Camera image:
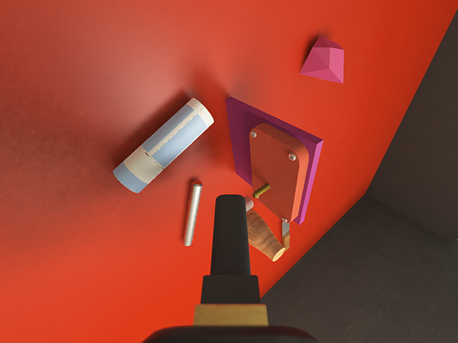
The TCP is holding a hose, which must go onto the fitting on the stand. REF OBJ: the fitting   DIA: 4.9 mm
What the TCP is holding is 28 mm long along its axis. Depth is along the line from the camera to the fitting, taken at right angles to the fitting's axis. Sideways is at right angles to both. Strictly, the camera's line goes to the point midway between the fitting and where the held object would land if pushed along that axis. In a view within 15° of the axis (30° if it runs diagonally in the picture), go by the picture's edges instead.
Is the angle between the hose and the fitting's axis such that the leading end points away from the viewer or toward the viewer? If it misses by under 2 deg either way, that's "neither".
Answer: Away

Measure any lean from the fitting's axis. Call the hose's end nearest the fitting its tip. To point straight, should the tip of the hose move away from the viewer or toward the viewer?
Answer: toward

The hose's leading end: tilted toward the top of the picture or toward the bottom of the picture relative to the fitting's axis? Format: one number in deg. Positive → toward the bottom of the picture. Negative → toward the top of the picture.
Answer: 0
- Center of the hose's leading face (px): x=249, y=201
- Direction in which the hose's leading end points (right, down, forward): [0.73, -0.43, 0.52]

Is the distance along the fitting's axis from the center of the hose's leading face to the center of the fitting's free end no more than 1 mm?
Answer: No
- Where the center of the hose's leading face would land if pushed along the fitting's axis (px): x=255, y=197
